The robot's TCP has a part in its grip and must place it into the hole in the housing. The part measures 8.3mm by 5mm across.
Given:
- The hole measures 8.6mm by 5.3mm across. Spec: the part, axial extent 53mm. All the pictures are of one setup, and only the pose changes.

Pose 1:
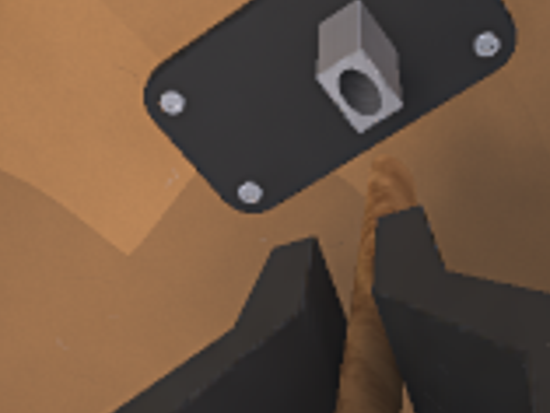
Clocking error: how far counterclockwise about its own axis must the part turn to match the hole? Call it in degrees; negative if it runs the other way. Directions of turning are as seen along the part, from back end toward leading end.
3

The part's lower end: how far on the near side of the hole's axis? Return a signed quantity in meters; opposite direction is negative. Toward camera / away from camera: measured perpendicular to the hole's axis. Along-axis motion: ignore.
-0.0004

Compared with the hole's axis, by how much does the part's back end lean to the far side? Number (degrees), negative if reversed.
-1

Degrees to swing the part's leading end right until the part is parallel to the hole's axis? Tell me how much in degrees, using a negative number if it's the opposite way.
-5
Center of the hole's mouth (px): (360, 92)
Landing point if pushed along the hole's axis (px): (386, 93)
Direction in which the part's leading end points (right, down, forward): [0.11, -0.57, 0.82]

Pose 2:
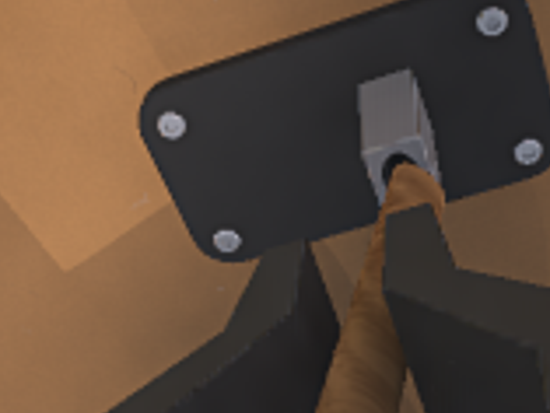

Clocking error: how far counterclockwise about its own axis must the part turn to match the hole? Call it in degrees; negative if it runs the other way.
-27

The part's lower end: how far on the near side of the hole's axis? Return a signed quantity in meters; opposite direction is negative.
0.0003

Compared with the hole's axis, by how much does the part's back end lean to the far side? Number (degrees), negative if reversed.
-5

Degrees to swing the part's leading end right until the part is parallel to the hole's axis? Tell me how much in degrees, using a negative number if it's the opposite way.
-10
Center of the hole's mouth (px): (403, 180)
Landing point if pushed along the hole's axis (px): (417, 176)
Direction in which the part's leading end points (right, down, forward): [0.20, -0.52, 0.83]

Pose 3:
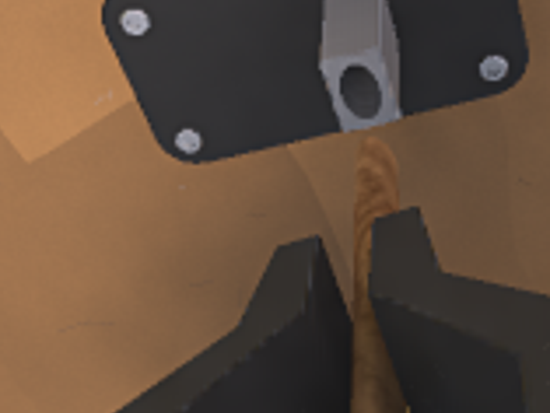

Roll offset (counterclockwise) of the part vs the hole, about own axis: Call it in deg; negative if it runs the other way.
3

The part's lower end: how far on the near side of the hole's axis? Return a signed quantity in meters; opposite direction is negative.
-0.0048

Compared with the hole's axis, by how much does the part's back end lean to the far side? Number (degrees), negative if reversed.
0

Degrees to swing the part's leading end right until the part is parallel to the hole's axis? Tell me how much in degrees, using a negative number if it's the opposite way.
0
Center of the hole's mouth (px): (360, 92)
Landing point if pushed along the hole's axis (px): (376, 123)
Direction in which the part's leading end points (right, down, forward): [0.04, -0.65, 0.76]
